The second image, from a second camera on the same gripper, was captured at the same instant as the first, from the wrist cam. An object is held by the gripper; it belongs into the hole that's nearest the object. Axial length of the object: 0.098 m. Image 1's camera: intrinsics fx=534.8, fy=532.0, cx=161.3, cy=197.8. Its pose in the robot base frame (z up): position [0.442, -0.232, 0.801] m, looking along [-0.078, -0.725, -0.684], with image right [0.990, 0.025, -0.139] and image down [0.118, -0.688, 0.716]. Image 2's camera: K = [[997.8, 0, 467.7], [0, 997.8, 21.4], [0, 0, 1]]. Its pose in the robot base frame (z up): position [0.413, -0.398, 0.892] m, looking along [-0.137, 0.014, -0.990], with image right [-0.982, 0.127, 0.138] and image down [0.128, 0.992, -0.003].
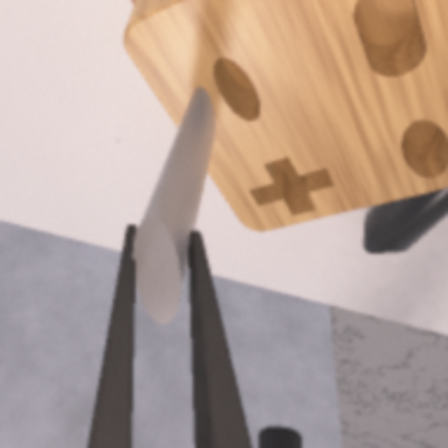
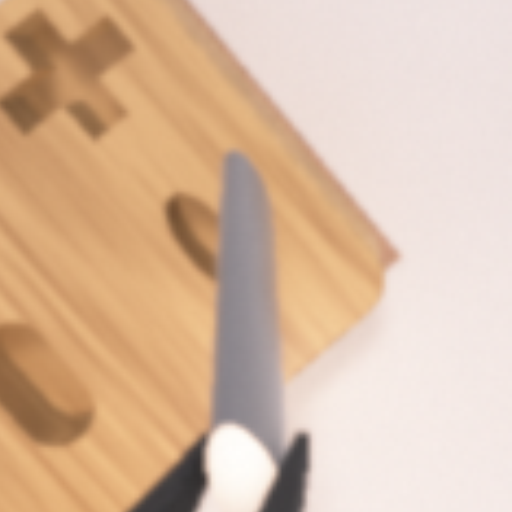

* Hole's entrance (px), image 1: [237, 91]
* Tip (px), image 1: [201, 123]
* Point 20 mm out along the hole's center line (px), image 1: [235, 124]
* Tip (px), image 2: [248, 199]
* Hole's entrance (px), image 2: [208, 242]
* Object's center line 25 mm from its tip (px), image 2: [248, 251]
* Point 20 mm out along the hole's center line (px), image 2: [198, 260]
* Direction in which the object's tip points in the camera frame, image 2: [-0.21, -0.31, 0.93]
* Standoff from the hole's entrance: 8 mm
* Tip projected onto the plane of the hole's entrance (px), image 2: [250, 193]
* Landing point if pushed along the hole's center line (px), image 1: [203, 110]

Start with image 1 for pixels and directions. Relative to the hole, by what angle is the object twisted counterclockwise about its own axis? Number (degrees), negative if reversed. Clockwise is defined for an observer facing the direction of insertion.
-22

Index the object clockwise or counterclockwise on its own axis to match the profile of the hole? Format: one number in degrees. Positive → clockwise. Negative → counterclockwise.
-22

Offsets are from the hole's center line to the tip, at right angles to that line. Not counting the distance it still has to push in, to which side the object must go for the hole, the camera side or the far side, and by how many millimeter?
To the camera side, 10 mm.

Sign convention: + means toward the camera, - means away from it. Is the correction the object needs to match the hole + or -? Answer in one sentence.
The correction is +.

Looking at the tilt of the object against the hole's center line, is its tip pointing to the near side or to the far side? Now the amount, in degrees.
18° to the far side

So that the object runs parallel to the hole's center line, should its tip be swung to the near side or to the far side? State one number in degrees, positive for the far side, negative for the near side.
-18

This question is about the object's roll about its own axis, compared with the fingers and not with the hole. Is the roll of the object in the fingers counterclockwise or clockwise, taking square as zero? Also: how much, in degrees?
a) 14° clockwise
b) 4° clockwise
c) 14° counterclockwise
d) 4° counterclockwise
c
